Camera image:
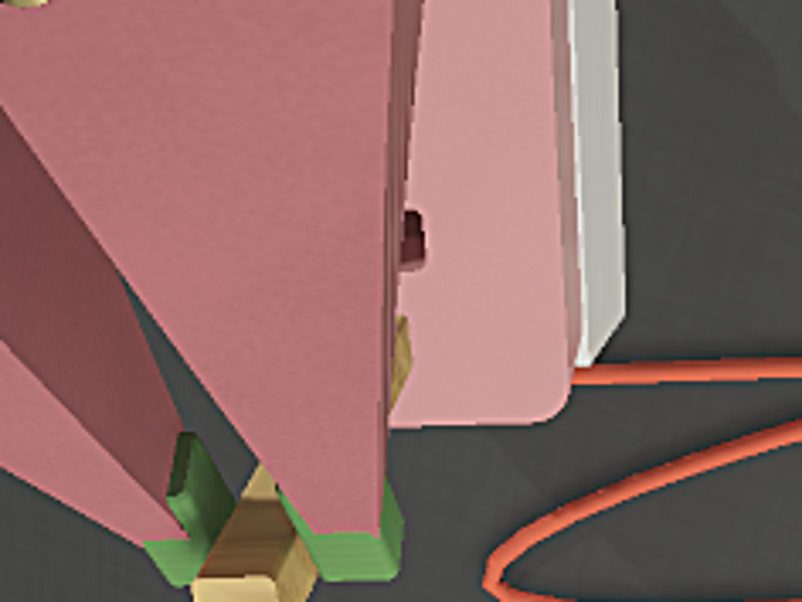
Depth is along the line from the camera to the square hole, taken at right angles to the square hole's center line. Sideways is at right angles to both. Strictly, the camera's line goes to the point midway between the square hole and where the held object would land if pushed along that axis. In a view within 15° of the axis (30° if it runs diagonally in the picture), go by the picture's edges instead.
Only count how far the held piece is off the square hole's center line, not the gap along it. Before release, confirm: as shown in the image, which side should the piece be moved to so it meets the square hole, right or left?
Left
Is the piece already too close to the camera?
No
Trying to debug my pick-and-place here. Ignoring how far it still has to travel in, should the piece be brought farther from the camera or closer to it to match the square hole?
Closer
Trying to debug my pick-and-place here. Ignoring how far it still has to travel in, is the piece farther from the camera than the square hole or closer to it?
Farther
